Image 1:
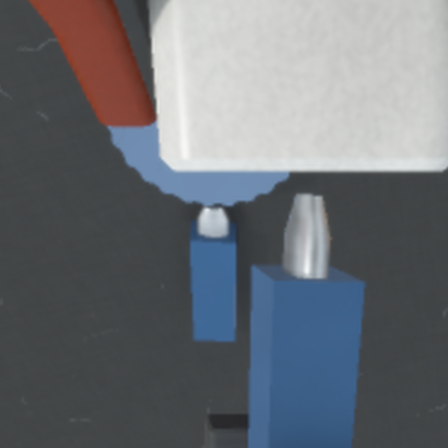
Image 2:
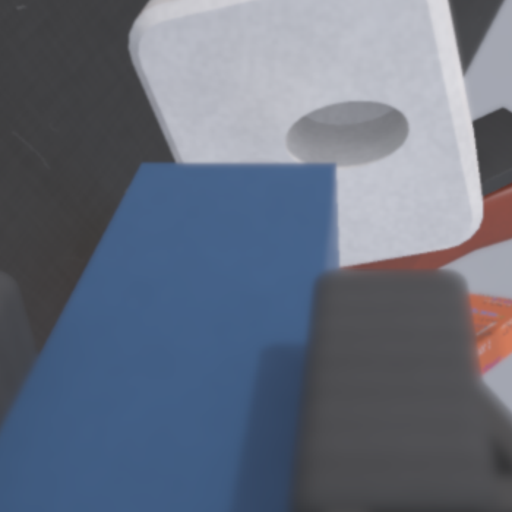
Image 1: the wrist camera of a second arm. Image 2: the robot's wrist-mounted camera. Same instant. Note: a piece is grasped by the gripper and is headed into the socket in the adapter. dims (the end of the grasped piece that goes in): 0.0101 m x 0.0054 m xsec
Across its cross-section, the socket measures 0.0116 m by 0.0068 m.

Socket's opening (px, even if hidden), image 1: (308, 166)
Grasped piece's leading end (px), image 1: (309, 194)
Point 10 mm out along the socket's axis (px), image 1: (308, 262)
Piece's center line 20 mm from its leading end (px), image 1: (301, 360)
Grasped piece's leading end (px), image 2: (259, 172)
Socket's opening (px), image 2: (346, 136)
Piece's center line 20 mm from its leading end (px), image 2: (223, 306)
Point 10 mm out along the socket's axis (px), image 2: (338, 195)
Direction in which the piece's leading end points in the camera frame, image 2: [0.00, -0.54, 0.84]
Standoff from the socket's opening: 3.4 mm
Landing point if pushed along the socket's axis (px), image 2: (264, 153)
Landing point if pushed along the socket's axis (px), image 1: (309, 163)
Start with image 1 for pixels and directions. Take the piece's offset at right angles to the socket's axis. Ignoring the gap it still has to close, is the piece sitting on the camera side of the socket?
No
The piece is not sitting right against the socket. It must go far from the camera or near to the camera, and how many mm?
Near to the camera, by 7.8 mm.
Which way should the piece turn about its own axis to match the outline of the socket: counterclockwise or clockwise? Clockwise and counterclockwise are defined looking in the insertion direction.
Counterclockwise
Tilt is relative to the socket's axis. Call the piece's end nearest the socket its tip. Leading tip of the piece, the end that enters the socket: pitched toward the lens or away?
Away
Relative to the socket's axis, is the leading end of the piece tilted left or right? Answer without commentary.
Right
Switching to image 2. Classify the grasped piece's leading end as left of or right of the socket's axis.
Left
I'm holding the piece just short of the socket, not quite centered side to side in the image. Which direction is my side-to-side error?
Leftward.
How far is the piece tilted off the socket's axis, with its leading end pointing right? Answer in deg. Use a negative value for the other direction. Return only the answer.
-1
